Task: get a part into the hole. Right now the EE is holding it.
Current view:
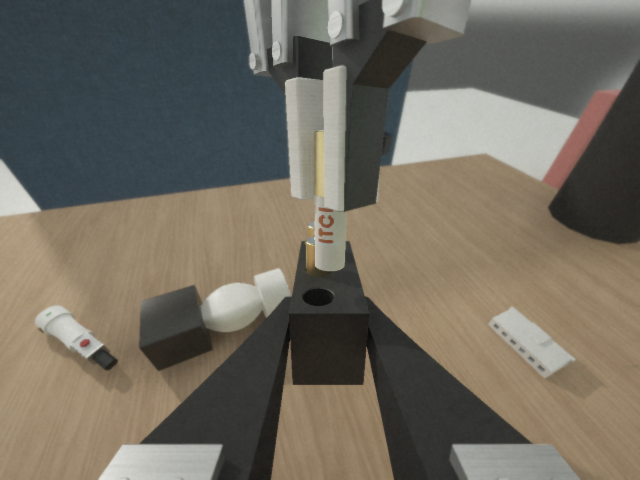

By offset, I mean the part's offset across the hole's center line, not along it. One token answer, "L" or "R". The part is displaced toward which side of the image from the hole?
R

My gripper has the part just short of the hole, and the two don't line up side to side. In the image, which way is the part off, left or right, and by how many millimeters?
Right, 3.9 mm

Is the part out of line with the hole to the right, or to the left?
right

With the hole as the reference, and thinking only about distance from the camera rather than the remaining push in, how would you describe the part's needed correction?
Closer to the camera
